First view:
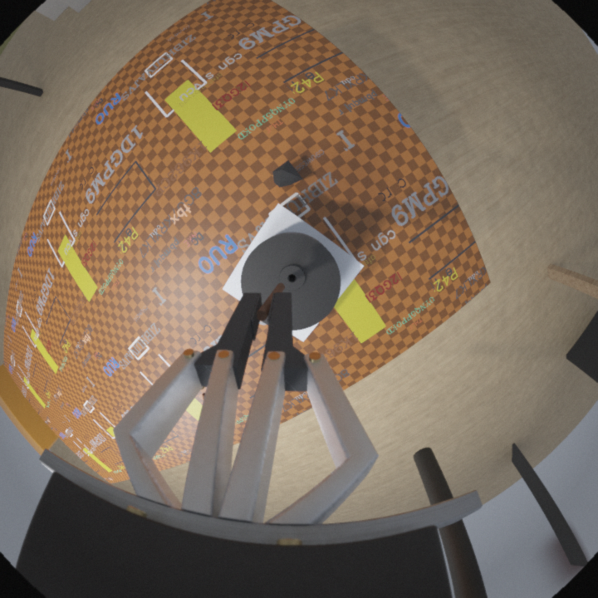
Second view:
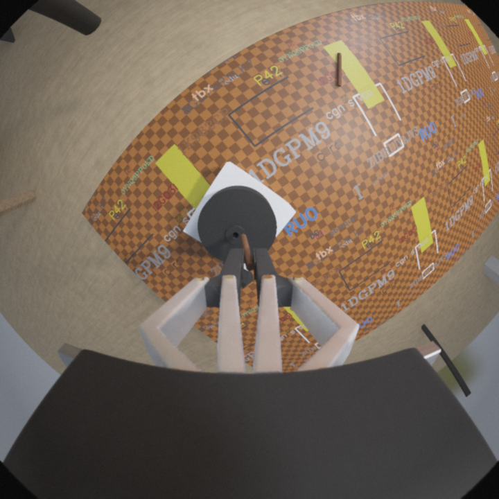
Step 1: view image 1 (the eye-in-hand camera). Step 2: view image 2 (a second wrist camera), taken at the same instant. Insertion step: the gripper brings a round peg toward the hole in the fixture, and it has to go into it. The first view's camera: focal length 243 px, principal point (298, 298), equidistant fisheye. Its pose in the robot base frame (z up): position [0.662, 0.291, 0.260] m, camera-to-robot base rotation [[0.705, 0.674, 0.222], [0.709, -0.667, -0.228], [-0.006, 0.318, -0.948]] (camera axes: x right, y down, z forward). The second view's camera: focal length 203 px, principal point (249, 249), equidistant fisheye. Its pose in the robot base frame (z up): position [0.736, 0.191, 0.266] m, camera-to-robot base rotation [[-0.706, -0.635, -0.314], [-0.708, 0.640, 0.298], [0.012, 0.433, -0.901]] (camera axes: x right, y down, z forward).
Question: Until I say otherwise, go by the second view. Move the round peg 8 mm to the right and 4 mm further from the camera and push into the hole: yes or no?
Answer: No. That move goes the wrong way. Swing the round peg's back end 6.0° to the left, pivoting on its leading end. Shift the round peg 8 mm to the left and 4 mm further from the camera. Then push it straight in.
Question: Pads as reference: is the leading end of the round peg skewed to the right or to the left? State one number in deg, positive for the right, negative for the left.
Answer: -6.4
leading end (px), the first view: (280, 286)
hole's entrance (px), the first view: (292, 278)
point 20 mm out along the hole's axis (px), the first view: (291, 284)
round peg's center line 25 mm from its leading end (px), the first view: (273, 297)
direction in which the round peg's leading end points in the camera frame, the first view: [0.11, -0.32, 0.94]
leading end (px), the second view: (243, 236)
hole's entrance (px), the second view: (235, 235)
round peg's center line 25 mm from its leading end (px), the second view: (245, 247)
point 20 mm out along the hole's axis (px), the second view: (234, 243)
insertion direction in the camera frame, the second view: [-0.01, -0.43, 0.90]
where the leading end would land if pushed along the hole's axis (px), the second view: (243, 232)
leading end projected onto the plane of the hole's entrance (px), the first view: (282, 282)
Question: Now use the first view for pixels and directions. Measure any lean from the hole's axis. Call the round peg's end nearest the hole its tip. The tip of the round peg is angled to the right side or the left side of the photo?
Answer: It is angled to the right side.
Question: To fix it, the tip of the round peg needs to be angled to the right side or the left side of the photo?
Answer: It needs to be angled to the left side.
